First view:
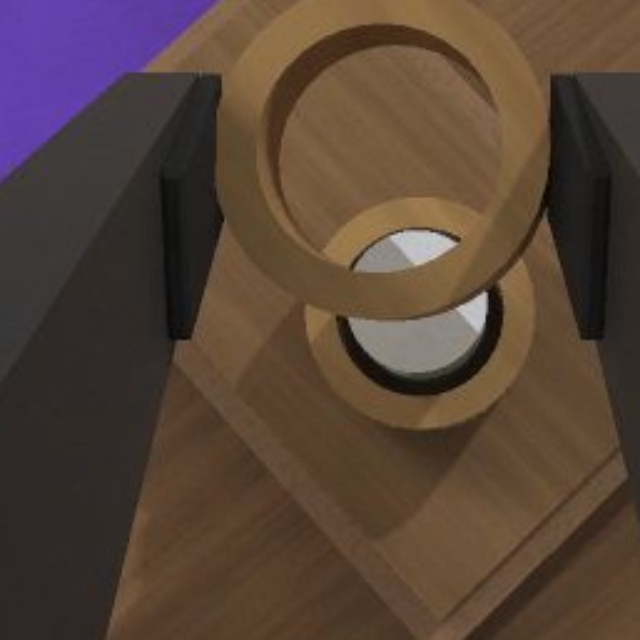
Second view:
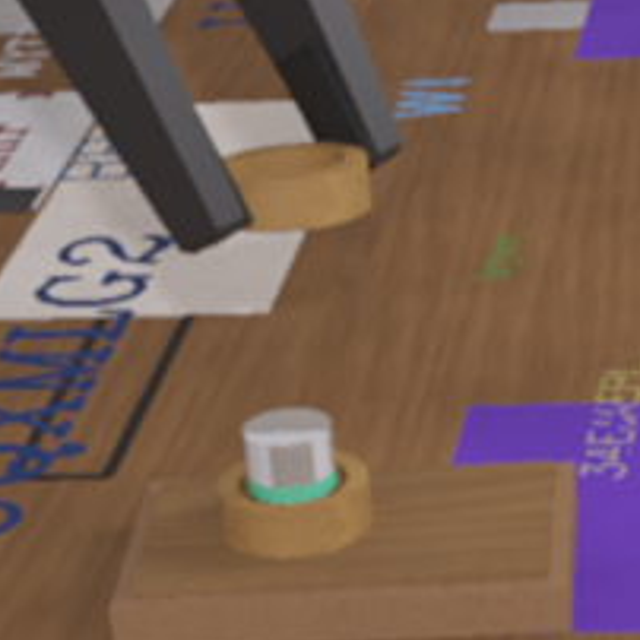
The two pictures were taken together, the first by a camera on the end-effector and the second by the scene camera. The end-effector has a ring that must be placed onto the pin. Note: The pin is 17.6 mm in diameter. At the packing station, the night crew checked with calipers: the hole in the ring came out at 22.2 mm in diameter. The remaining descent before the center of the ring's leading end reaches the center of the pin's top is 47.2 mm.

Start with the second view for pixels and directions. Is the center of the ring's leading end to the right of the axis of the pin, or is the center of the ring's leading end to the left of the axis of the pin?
Right
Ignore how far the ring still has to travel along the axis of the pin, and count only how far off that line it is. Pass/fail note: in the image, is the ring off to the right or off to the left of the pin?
Off to the right
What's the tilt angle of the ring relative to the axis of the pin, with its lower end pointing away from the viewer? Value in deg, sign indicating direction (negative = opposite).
-7
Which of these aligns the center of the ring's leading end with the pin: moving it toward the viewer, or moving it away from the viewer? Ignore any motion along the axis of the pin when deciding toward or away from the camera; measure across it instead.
Away
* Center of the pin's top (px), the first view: (416, 300)
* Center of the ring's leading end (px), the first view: (393, 160)
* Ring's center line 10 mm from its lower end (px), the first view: (378, 146)
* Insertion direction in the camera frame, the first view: [0.06, 0.24, 0.97]
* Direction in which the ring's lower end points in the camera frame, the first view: [0.14, 0.16, 0.98]
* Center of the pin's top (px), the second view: (286, 426)
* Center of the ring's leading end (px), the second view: (292, 212)
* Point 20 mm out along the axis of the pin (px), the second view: (276, 334)
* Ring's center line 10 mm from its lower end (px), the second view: (287, 162)
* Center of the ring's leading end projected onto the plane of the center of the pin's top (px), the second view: (315, 436)
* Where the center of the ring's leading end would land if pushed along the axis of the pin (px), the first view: (413, 235)
